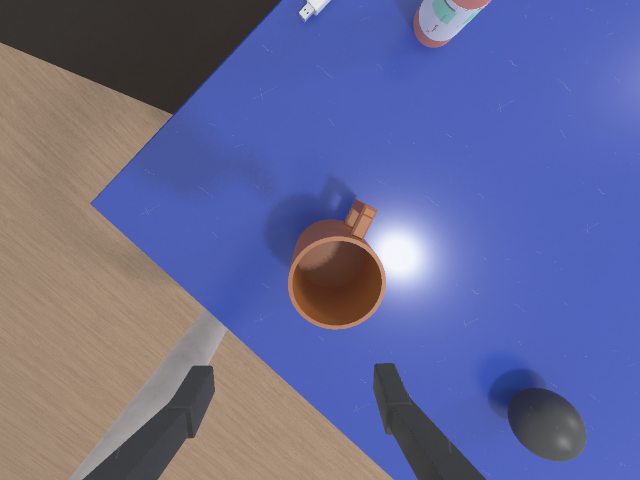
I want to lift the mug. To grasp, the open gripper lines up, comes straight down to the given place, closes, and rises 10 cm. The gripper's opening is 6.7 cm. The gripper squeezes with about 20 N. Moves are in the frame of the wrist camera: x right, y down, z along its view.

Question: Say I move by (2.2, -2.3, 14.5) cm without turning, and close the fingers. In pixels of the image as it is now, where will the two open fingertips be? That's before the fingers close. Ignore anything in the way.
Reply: (295, 279) and (369, 279)

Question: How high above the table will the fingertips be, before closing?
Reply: 6.6 cm

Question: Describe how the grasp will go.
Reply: A finger hits the mug on the way in.

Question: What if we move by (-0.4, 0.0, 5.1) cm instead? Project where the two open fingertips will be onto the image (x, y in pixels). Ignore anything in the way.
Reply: (238, 338) and (351, 337)

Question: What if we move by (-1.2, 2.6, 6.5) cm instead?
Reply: (231, 372) and (336, 370)
